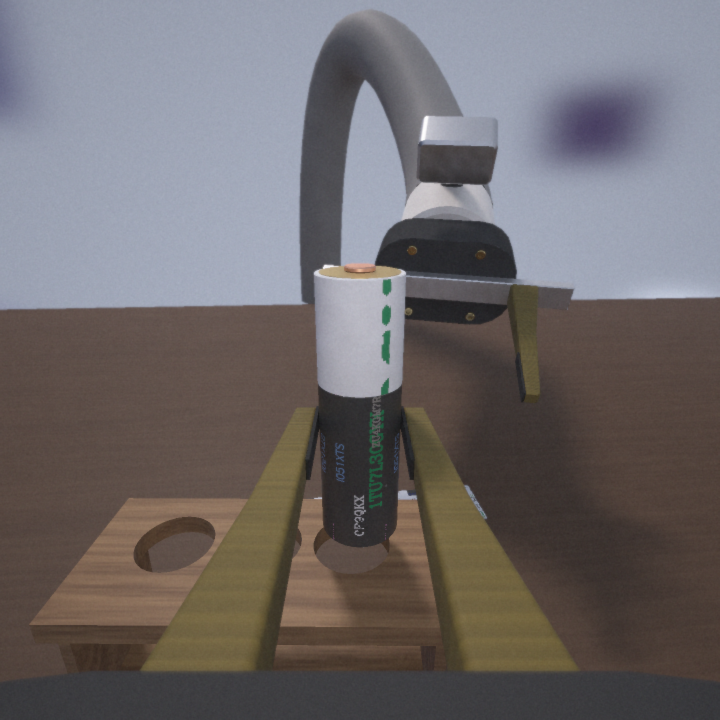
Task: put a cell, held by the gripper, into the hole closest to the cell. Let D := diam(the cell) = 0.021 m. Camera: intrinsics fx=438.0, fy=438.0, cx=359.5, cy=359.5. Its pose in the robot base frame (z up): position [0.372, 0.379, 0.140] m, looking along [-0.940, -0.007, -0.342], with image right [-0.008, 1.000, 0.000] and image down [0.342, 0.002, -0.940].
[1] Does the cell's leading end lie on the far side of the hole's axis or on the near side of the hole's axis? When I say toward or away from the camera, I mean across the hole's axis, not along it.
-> near side

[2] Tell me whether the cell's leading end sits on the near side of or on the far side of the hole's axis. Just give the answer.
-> near side

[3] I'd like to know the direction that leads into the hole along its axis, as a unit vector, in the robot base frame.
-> [0.00, 0.00, -1.00]

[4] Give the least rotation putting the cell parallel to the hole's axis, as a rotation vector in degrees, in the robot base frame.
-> [0, 0, 0]
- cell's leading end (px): [360, 520]
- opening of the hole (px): [351, 543]
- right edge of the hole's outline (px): [389, 543]
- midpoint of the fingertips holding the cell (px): [359, 414]
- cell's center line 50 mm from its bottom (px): [360, 353]
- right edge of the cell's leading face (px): [397, 520]
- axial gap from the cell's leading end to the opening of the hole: 8.8 mm
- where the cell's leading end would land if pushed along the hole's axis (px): [360, 545]
